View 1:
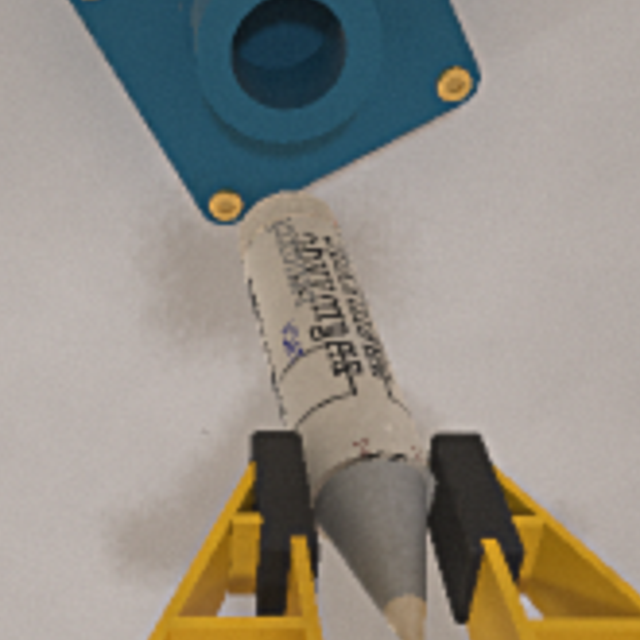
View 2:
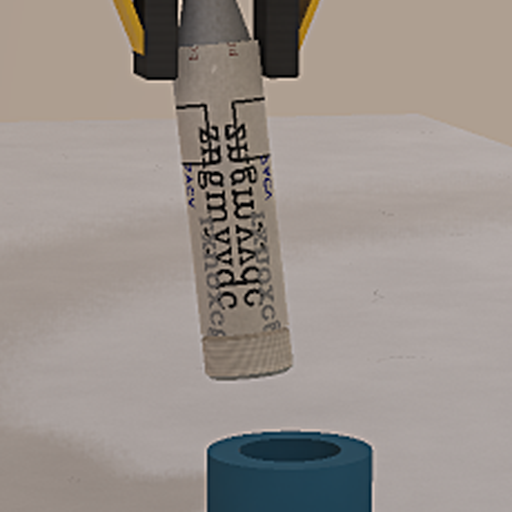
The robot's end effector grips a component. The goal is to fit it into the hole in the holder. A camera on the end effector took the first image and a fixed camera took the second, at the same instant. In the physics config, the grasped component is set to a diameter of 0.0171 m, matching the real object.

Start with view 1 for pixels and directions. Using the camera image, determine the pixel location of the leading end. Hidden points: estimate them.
(286, 232)
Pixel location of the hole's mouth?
(288, 53)
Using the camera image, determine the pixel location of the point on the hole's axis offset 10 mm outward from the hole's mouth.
(294, 73)
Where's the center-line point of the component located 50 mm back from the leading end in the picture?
(347, 427)
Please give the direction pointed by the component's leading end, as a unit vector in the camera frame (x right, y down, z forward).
[-0.10, -0.65, 0.75]
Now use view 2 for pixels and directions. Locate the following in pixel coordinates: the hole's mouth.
(290, 449)
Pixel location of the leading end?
(250, 373)
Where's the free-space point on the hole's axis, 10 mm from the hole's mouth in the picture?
(290, 397)
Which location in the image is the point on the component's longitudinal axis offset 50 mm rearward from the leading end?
(221, 117)
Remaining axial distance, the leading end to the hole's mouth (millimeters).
8.8 mm
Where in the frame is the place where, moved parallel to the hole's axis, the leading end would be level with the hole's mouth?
(250, 417)
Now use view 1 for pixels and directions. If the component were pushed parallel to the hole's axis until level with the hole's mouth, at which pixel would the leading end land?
(282, 210)
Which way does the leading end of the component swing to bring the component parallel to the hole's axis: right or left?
Right
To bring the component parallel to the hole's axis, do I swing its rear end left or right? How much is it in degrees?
Left, 3.2°
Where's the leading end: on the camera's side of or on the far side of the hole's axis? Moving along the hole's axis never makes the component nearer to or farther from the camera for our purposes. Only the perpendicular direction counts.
Far side
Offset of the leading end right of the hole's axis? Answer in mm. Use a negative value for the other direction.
-6.9
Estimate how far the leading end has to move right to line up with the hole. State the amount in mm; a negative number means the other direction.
6.9
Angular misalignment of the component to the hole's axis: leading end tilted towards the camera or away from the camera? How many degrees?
Towards, 6.8°
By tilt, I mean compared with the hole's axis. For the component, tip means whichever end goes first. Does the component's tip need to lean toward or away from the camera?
It needs to lean away from the camera.
